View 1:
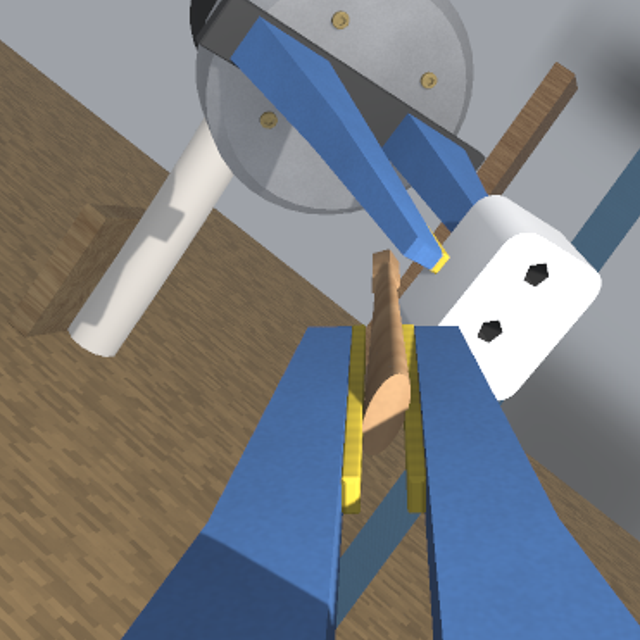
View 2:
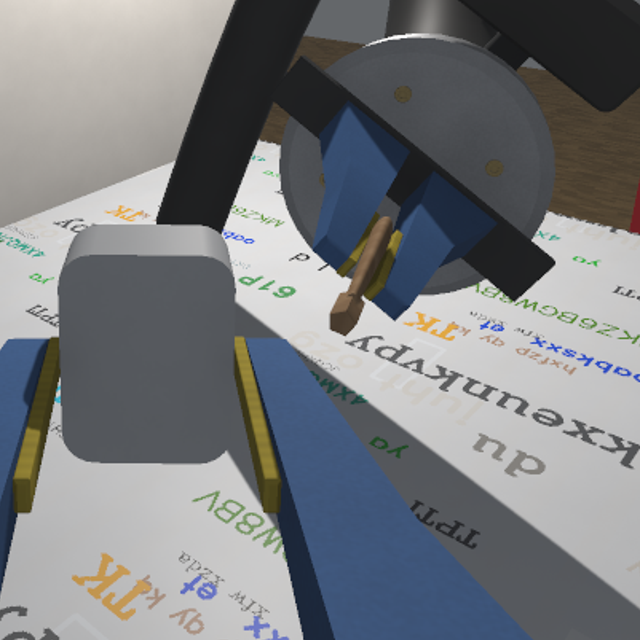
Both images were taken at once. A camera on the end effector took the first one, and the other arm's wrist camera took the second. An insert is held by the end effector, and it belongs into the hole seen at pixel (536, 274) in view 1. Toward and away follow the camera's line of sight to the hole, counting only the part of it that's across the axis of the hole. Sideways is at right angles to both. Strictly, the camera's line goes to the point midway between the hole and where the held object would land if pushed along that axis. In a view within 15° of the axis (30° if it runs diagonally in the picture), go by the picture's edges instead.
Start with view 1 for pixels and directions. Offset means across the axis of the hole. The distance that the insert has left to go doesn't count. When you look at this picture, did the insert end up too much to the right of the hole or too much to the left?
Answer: left

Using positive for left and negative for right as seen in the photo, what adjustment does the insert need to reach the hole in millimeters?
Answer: -20.9 mm

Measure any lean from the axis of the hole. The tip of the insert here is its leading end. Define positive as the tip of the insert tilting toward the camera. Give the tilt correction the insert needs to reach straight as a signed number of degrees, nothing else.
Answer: 19

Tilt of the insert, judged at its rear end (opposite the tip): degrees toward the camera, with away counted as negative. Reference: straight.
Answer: 19°

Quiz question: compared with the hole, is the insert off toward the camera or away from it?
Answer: Toward it

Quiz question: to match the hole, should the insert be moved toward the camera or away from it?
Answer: Away from it

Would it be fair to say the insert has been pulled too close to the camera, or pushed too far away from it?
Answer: pulled

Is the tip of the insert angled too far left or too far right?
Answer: Too far right

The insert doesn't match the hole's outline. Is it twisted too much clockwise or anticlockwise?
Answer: anticlockwise

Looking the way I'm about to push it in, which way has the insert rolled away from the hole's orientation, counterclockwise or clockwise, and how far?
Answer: Counterclockwise, 16°.

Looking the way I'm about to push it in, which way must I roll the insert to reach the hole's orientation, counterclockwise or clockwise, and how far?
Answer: Clockwise, 16°.
